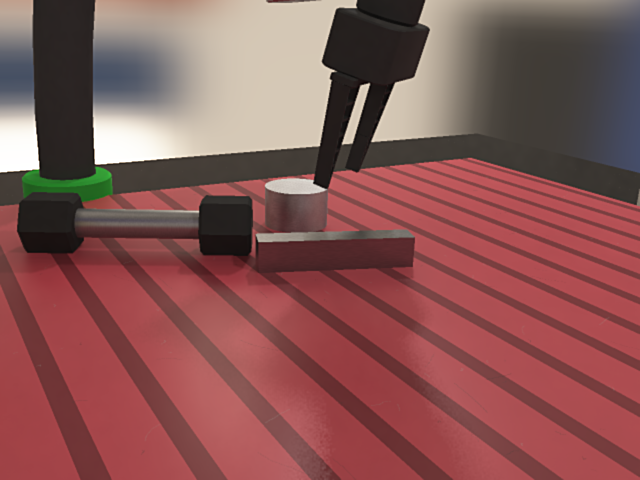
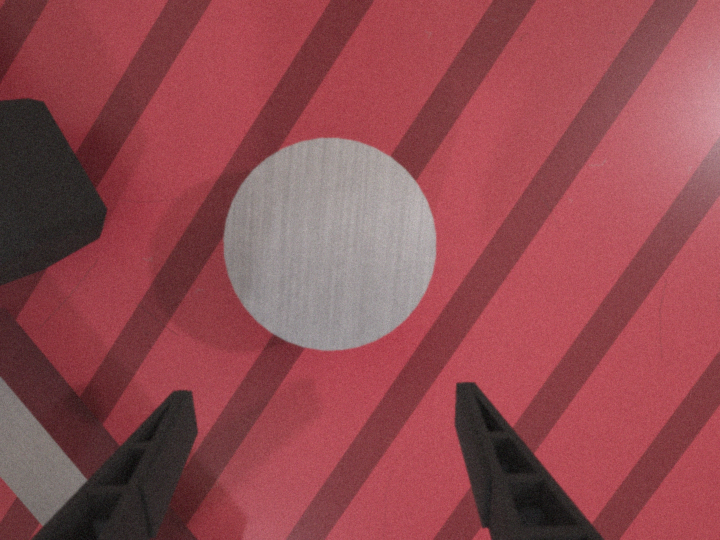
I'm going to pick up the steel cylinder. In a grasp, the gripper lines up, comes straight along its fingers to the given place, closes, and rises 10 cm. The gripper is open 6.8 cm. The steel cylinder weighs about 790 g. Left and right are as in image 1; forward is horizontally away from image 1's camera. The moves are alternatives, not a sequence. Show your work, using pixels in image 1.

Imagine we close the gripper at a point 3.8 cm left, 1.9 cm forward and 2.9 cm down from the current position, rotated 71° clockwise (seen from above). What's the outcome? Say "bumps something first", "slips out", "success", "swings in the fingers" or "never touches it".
Open fingertips: (260, 200) and (331, 204)
Their height above the table: 2.1 cm
Way in: clear.
The fingers overlap it by 1.8 cm from their tips.
Width at the pads: 5.8 cm
Once gripped, the pads press on it head-on.
Weight: about 790 g
Center of mass: (296, 204)
The pads can hold that.
Answer: success

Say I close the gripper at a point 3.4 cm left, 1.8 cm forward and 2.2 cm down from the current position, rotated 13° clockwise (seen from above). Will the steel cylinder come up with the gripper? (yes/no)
Open fingertips: (275, 202) and (320, 188)
Their height above the table: 2.8 cm
Way in: clear.
The fingers overlap it by 1.1 cm from their tips.
Width at the pads: 5.8 cm
Once gripped, the pads press on it head-on.
Weight: about 790 g
Center of mass: (296, 204)
The pads can hold that.
Answer: yes

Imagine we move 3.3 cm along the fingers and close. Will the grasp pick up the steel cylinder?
Open fingertips: (311, 219) and (341, 201)
Their height above the table: 1.9 cm
Way in: clear.
The fingers overlap it by 1.2 cm from their tips.
They only catch its edge, so the first finger pushes it aside.
Answer: No

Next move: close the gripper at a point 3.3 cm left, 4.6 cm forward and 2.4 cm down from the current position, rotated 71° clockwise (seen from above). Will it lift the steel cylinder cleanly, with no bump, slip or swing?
Open fingertips: (267, 187) and (336, 191)
Their height above the table: 2.6 cm
Way in: clear.
The fingers overlap it by 1.3 cm from their tips.
They meet a corner or a slope.
That's too steep for friction to hold.
Answer: No

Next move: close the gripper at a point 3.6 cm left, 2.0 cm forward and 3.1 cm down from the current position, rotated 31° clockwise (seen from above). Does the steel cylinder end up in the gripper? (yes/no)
Open fingertips: (266, 207) and (326, 198)
Their height above the table: 2.0 cm
Way in: clear.
The fingers overlap it by 1.9 cm from their tips.
Width at the pads: 5.8 cm
Once gripped, the pads press on it head-on.
Weight: about 790 g
Center of mass: (296, 204)
The pads can hold that.
Answer: yes

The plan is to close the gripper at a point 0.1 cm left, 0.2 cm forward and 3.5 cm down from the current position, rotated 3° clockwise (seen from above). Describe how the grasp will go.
Open fingertips: (317, 223) and (349, 205)
Their height above the table: 1.6 cm
Way in: clear.
Between the pads: nothing. They close 0.3 cm to the side of it.
Answer: The fingers miss it, and close on air.
